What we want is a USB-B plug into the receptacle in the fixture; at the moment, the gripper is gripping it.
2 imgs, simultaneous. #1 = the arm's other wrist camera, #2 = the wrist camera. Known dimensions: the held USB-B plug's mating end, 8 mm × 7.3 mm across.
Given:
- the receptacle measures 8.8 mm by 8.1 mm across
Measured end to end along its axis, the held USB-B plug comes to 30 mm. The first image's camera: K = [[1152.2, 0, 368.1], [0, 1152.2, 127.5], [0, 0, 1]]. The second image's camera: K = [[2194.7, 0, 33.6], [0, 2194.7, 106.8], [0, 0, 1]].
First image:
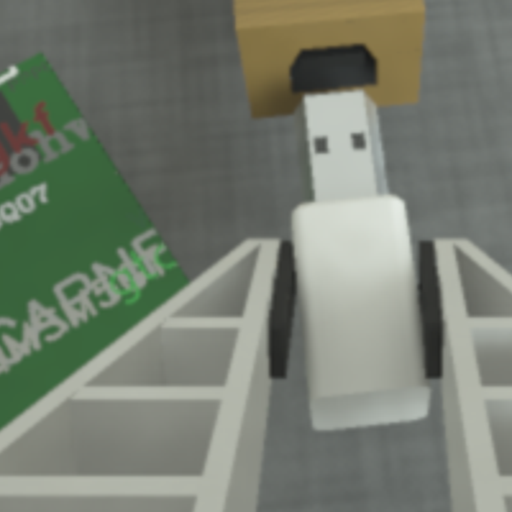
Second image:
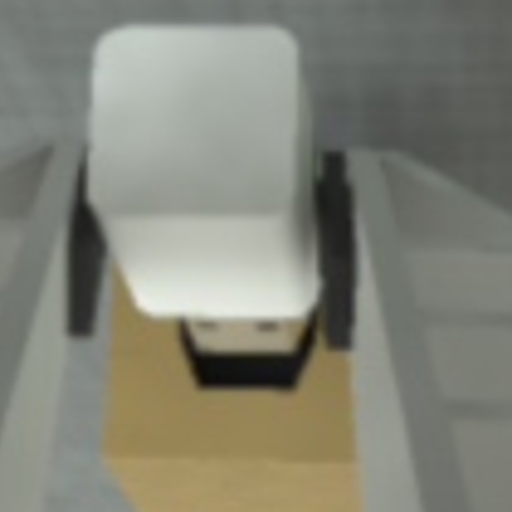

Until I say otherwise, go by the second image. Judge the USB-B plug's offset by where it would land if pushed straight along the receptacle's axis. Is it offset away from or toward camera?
Away
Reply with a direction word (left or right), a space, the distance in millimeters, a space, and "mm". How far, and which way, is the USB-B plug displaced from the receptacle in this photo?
right 0.6 mm
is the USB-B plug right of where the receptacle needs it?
yes
